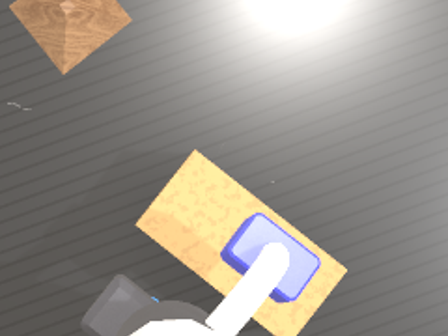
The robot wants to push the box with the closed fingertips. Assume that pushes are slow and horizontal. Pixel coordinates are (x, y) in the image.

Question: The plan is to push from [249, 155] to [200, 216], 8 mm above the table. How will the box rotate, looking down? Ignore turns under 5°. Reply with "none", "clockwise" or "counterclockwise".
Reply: counterclockwise
